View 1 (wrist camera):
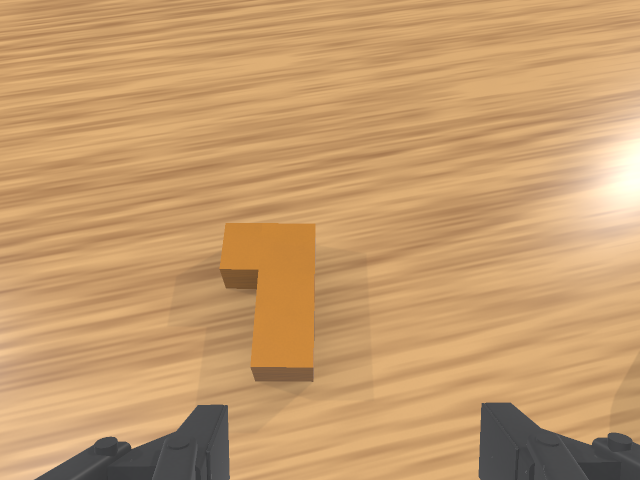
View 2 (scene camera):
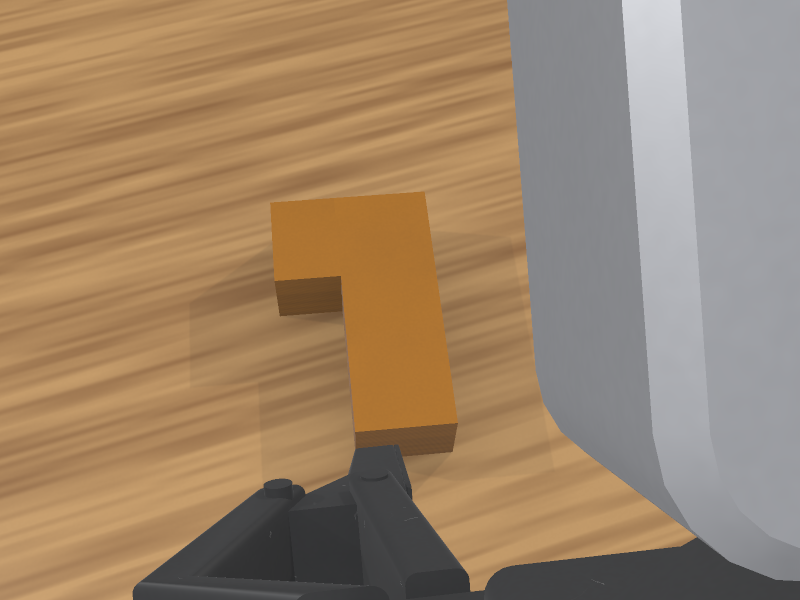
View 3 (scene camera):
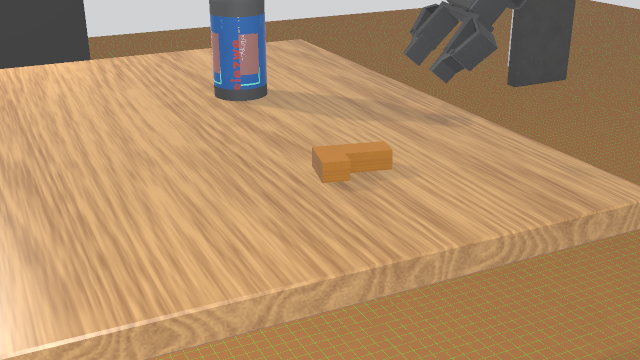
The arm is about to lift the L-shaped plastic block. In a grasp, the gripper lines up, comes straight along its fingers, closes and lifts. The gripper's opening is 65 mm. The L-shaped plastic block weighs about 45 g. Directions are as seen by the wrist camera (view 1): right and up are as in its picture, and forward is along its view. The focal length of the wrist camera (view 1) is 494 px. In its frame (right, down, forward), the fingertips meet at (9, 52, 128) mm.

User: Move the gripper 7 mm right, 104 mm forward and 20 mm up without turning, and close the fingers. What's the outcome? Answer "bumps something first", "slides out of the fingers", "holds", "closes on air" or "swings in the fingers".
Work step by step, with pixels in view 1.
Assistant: Open fingertips: (285, 307) and (423, 307)
Their height above the table: 13 mm
Way in: a finger hits the L-shaped plastic block at (279, 341).
Answer: bumps something first
